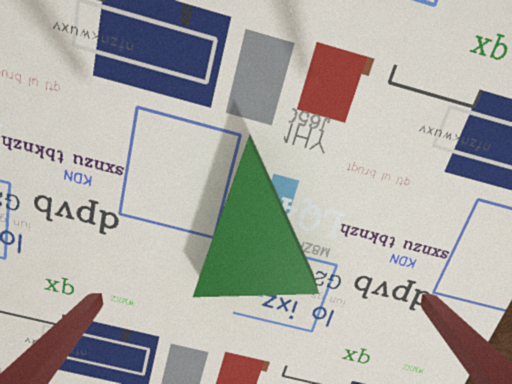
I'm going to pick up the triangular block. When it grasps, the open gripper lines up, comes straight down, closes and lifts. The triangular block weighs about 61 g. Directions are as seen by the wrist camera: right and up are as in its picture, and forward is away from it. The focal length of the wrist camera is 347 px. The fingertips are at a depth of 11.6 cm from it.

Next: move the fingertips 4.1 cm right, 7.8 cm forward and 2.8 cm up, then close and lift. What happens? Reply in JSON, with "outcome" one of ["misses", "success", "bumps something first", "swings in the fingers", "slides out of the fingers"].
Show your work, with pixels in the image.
Open fingertips: [237, 206] and [428, 206]
Their height above the table: 0.6 cm
Way in: a finger hits the triangular block at [230, 220].
Answer: {"outcome": "bumps something first"}
